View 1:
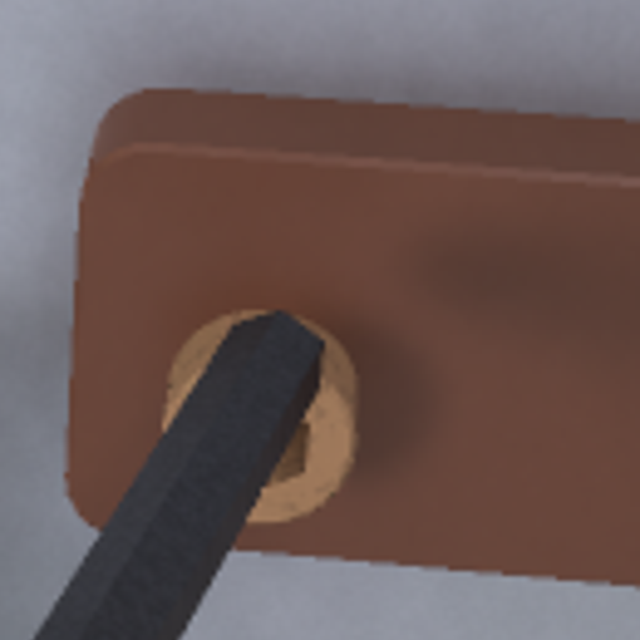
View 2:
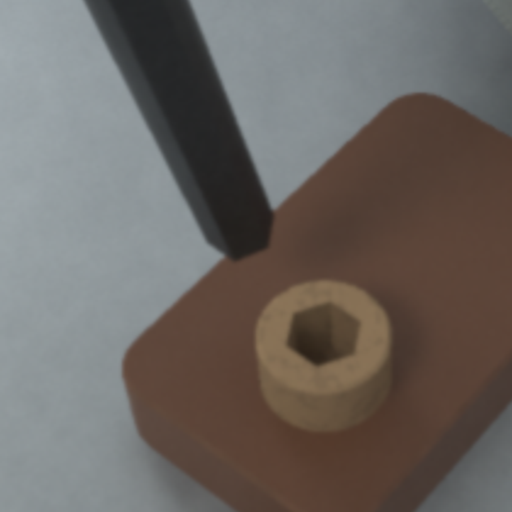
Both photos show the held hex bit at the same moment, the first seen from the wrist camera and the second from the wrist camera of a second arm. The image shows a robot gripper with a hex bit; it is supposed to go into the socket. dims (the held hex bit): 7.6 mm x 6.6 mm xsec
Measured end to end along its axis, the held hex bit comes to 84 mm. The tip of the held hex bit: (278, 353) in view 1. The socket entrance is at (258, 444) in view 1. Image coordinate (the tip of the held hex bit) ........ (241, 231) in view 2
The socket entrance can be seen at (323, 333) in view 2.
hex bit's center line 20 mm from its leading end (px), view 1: (194, 494)
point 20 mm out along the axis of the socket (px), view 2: (317, 215)
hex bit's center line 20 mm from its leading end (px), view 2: (198, 136)
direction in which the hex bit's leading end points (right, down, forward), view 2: [0.12, 0.37, 0.92]
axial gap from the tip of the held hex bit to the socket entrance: 7 mm
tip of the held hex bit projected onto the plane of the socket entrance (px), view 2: (246, 273)
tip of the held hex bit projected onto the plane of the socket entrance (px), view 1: (282, 306)
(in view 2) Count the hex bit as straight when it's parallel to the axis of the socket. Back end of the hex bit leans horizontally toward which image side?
Left
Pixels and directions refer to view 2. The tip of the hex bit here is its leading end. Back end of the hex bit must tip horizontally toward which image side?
Right
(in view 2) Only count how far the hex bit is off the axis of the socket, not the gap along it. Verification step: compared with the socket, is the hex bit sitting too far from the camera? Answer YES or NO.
YES
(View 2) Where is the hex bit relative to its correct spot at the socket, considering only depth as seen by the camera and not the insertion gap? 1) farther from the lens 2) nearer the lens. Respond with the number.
1
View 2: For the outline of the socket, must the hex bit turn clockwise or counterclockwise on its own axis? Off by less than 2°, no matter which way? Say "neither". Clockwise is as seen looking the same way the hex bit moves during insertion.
neither
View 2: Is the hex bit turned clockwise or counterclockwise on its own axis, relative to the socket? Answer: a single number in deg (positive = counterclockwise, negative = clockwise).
0
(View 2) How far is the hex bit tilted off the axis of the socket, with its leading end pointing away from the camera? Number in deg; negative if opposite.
11
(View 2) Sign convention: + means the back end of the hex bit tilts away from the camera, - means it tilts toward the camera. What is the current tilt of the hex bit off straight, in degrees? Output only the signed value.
-11
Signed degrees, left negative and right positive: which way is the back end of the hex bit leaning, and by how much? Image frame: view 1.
-13°
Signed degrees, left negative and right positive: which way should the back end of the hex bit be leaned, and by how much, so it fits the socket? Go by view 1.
+13°
